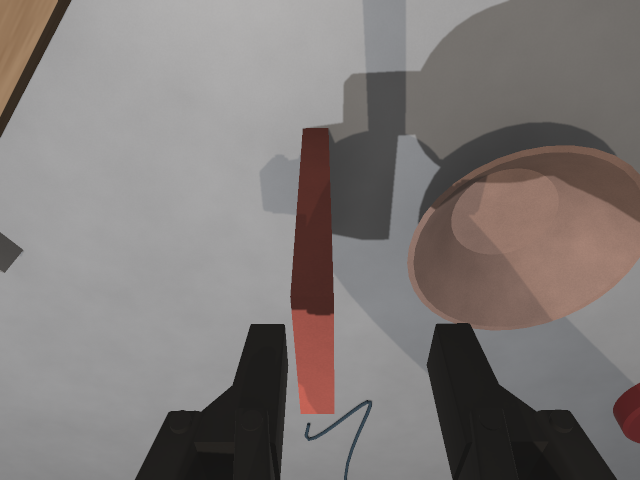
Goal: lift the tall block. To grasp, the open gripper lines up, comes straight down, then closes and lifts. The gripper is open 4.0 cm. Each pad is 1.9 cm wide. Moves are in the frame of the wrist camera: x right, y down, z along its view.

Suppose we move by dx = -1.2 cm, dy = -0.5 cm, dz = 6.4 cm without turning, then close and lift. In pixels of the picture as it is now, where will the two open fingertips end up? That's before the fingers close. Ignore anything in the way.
(270, 299) and (365, 299)

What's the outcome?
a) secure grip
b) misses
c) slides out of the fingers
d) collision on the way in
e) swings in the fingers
a

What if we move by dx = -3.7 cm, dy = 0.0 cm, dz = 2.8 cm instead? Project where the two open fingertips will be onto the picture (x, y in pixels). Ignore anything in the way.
(183, 326) and (300, 326)

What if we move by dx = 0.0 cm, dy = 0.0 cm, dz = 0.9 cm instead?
(289, 339) and (423, 338)

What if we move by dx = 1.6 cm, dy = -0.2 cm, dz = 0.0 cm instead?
(343, 338) and (487, 338)

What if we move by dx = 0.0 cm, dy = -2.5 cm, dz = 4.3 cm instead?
(295, 251) and (402, 250)

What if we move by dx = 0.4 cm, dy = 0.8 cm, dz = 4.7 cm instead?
(305, 338) and (410, 338)

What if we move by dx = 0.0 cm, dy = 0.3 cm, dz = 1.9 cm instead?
(291, 341) and (416, 341)

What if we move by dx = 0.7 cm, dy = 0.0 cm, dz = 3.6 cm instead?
(312, 322) and (424, 322)

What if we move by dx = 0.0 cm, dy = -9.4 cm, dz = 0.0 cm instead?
(286, 6) and (430, 5)
